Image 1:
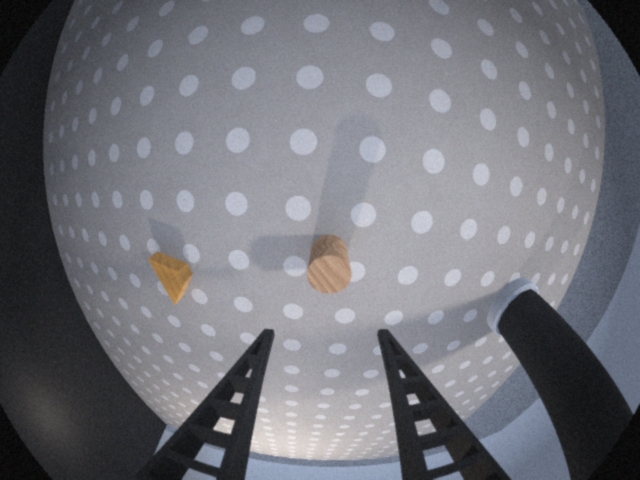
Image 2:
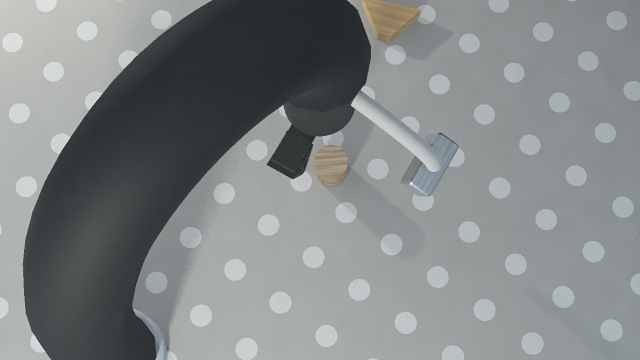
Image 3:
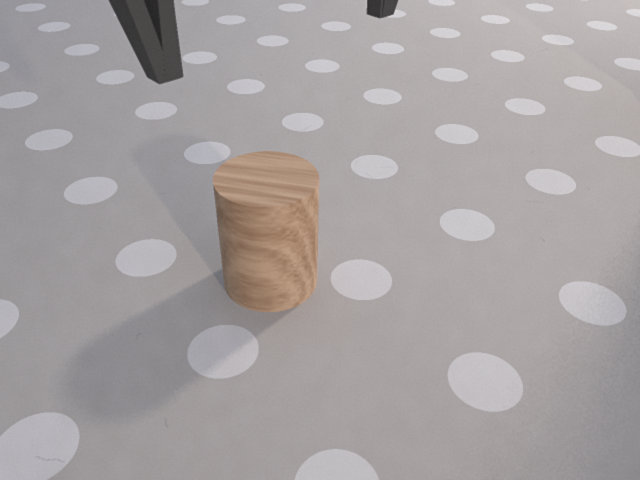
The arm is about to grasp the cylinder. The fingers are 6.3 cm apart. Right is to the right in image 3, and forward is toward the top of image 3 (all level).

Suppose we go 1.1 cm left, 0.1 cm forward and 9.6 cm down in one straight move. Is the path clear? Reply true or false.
false
